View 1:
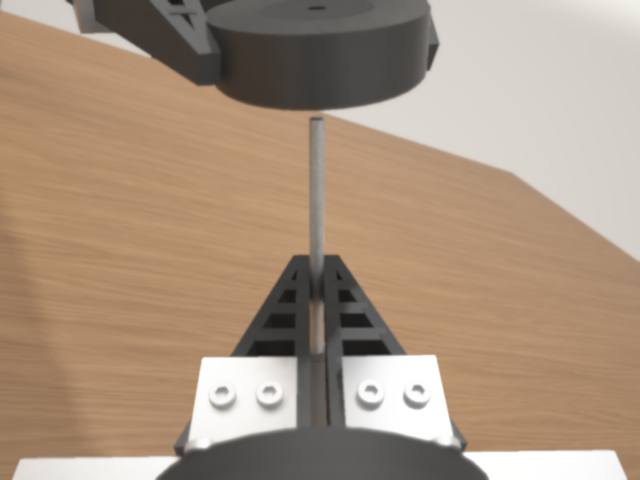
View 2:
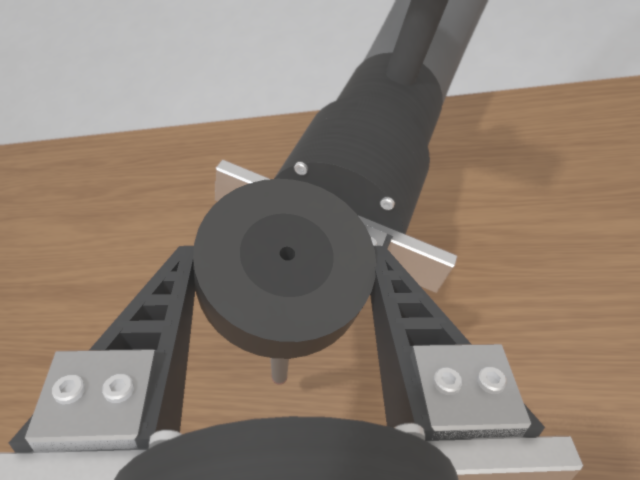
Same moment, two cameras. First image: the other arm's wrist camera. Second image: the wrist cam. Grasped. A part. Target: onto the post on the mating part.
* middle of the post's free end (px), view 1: [316, 117]
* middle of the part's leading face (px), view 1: [319, 75]
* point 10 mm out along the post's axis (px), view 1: [317, 67]
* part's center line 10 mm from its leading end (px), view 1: [317, 23]
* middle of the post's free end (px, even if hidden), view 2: [280, 293]
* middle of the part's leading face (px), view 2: [280, 277]
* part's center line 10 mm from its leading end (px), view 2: [285, 258]
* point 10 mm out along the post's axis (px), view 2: [280, 281]
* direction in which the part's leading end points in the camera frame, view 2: [-0.18, 0.49, 0.85]
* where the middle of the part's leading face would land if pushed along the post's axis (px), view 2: [280, 287]
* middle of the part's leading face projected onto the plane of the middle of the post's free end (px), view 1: [319, 118]

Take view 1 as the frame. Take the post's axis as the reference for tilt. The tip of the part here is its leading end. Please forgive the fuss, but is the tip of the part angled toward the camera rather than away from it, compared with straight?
No

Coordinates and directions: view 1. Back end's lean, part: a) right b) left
b

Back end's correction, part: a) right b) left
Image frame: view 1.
a

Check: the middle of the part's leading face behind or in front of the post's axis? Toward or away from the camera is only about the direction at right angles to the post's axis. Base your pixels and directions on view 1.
in front
